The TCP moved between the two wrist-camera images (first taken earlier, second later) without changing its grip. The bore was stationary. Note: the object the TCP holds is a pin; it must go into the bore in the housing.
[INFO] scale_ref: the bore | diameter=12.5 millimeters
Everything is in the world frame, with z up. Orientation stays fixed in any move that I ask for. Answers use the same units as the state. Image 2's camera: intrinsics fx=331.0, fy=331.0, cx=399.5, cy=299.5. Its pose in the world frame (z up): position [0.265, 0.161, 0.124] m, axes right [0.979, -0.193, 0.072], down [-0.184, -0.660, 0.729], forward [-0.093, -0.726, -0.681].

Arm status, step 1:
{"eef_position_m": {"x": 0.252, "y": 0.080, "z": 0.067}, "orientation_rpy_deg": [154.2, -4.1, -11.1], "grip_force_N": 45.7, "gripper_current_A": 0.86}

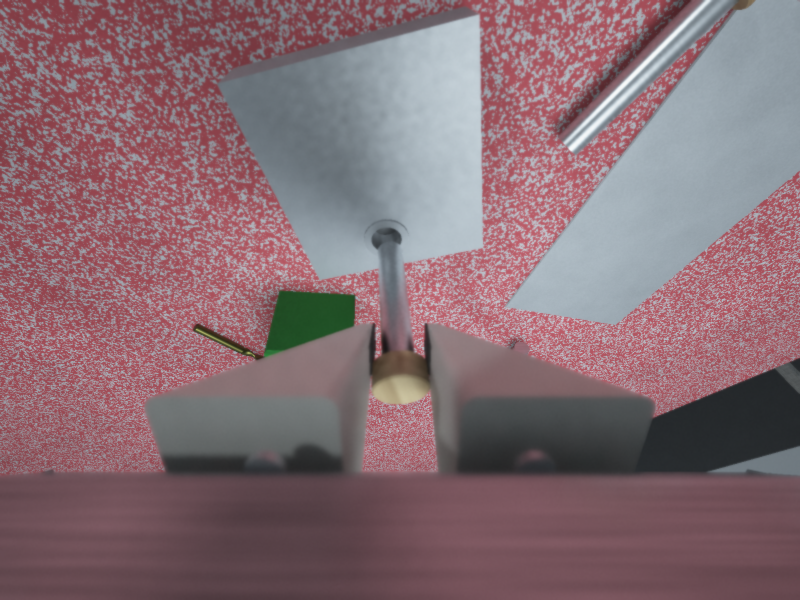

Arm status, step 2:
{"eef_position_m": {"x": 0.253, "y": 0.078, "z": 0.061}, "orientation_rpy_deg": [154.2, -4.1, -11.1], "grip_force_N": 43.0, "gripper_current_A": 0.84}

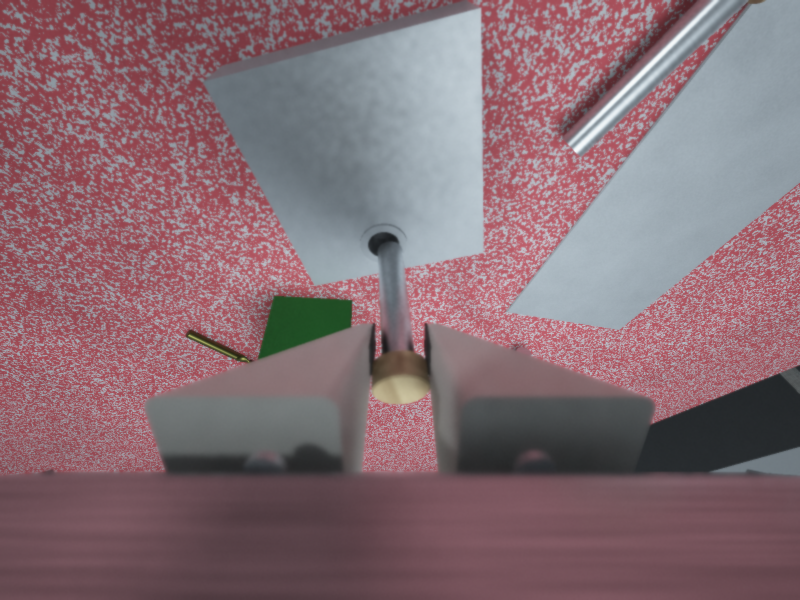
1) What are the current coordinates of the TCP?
{"x": 0.253, "y": 0.078, "z": 0.061}

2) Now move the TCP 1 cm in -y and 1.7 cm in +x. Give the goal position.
{"x": 0.270, "y": 0.068, "z": 0.061}

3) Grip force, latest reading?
43.0 N
